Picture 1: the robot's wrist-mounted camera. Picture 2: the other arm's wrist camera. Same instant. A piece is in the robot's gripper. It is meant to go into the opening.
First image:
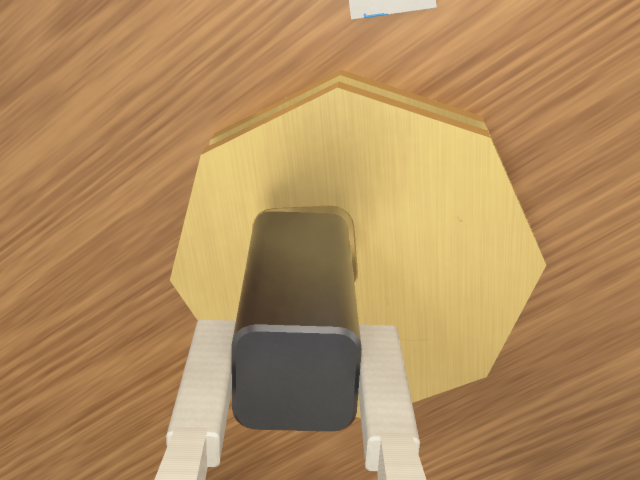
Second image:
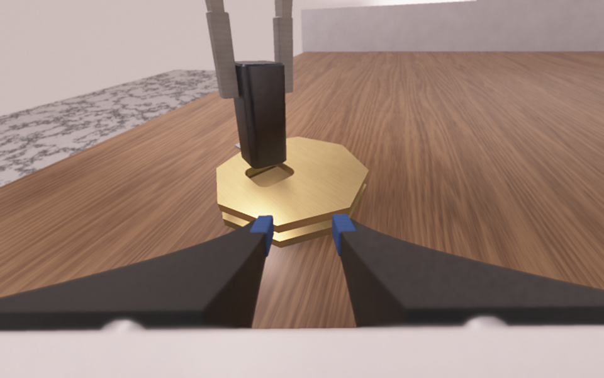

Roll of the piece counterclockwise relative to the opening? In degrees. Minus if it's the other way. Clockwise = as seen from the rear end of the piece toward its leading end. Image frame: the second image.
-8
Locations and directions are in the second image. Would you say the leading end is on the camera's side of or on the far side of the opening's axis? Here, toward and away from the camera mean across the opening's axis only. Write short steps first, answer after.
The second image: leading end at [264, 158], opening at [269, 172]
The first image: leading end at [299, 254], opening at [305, 252]
Let g be the gap along the axis, d the offset away from the second image's camera, and s the offset to the right in the second image
s ≈ -2.5 mm
In the second image it looks 10.0 mm out along the axis: 0.85 g + 0.53 d = 10.0
In the first image it looks 0.7 mm out along the axis: 0.48 g - 0.85 d + 0.19 s = 0.7
Solving: g = 9.3 mm, d = 3.9 mm
Answer: far side
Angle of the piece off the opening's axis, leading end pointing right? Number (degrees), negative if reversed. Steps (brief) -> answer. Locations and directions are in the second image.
Leading end at [264, 158]
50 mm back along its center line: [258, 84]
If it were straight, that would be at [252, 86]
The difference has a component of 5.6 px right
At about 1.66 px/mm, that's 5.6 / 1.66 = 3.4 mm
Its rear end leans asin(3.4 / 50) = 4° that way, so its leading end points left
Answer: -4
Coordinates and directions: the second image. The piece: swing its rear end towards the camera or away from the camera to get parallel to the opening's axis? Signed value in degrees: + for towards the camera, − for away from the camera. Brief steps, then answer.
If it were straight, the piece would be seen about 61° from end-on
It's seen about 65° from end-on
Its rear end leans 65 - 61 = 4° away from the camera, so its leading end points towards the camera
Answer: 4
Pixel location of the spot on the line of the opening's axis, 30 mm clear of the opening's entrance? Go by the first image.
[294, 305]
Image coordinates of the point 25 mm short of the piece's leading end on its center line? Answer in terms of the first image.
[298, 296]
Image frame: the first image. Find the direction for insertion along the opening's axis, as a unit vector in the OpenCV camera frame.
[0.08, -0.46, 0.89]
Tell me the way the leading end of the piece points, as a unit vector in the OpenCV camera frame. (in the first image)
[-0.01, -0.42, 0.91]
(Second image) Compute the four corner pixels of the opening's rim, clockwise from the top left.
[241, 171], [274, 157], [297, 172], [263, 189]
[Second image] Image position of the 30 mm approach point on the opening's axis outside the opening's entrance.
[263, 134]
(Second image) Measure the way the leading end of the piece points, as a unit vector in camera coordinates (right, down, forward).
[-0.02, 0.84, 0.54]
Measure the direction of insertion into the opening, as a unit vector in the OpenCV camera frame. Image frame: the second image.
[0.04, 0.80, 0.61]
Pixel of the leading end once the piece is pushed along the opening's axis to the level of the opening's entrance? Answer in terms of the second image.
[265, 169]
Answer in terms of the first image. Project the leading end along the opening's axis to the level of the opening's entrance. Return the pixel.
[303, 239]
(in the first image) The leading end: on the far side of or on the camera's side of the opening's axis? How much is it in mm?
4.4 mm to the camera's side
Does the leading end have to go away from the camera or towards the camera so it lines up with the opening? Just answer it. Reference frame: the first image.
away
